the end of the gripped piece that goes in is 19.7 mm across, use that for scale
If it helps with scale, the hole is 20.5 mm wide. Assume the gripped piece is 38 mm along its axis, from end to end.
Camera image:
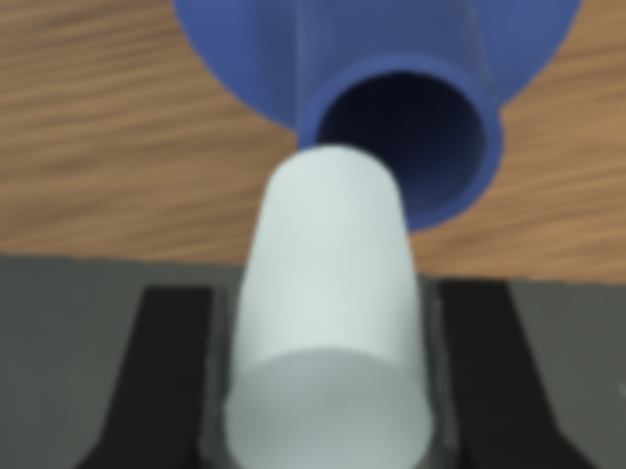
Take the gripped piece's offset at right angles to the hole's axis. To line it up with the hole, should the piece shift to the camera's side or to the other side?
the camera's side

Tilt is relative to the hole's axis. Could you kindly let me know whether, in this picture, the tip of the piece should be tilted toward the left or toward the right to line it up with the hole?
The tip should be tilted toward the left.

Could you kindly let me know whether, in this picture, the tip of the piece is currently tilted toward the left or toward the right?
The tip is tilted toward the right.

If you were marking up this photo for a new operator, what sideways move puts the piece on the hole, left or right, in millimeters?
Right, 8.7 mm

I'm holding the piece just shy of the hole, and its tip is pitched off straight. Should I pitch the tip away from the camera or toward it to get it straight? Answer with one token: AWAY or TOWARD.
AWAY
